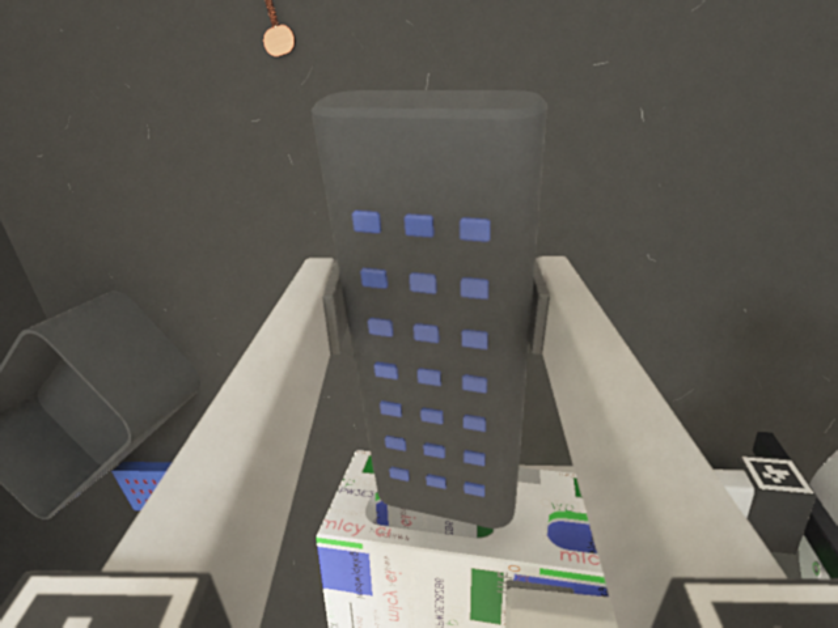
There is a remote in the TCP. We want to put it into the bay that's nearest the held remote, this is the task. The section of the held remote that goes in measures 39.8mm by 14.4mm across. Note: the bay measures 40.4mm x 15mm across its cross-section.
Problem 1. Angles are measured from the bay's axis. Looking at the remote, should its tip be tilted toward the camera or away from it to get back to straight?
toward

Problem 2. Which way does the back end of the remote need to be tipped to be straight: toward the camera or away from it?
The back end needs to be tipped away from the camera.

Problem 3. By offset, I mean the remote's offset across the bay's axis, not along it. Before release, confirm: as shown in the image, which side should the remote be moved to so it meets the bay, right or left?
Left

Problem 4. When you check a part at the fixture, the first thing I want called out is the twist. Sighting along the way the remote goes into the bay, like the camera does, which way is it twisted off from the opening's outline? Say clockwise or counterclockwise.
clockwise

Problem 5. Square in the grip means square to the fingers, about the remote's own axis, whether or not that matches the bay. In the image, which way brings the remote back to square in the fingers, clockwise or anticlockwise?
anticlockwise

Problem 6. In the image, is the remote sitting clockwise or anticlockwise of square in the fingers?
clockwise

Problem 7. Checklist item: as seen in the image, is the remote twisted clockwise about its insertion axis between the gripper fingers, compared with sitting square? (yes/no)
Yes

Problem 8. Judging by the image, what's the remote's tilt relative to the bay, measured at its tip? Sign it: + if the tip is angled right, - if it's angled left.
1.9°

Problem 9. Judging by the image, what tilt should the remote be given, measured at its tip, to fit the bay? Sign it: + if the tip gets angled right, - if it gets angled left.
-1.9°

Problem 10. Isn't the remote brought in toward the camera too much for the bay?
Yes
